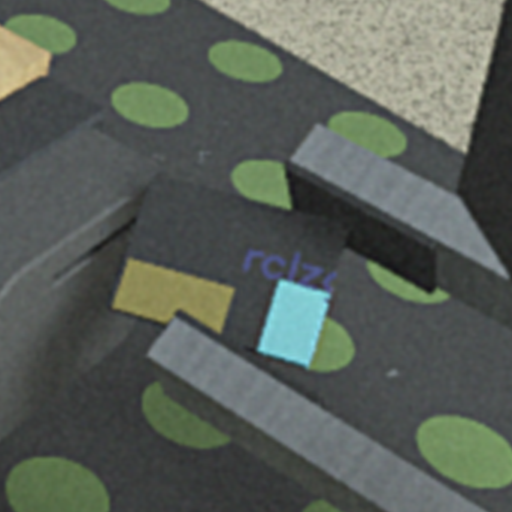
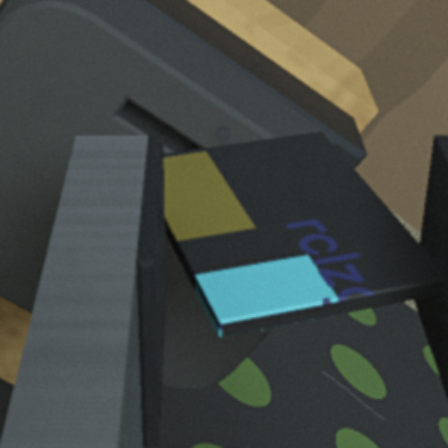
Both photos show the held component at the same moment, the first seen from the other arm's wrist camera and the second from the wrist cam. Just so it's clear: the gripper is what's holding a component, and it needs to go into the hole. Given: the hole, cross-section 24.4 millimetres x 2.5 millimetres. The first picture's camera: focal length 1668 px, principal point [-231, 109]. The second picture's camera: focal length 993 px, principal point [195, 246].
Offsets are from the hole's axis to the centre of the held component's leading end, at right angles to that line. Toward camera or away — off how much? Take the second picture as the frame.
3.4 mm toward the camera.
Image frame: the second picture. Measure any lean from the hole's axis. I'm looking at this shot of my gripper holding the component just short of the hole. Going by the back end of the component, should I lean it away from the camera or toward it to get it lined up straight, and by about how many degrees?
Toward the camera, 6°
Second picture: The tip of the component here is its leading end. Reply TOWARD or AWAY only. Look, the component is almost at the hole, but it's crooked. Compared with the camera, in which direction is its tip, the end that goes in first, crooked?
TOWARD
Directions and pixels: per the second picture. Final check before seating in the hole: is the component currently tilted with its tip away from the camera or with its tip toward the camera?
It is tilted with its tip 6° toward the camera.
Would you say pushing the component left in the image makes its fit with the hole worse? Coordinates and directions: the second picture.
No
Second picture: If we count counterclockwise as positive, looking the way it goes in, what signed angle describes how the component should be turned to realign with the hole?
-36°
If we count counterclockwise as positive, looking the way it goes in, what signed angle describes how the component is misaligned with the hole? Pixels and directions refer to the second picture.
36°
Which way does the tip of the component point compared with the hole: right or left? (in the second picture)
Left
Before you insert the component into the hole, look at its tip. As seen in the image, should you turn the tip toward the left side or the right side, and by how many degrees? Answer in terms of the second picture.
The right side, 17 degrees
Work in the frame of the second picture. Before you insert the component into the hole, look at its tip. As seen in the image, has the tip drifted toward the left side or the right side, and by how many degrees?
The left side, 17 degrees
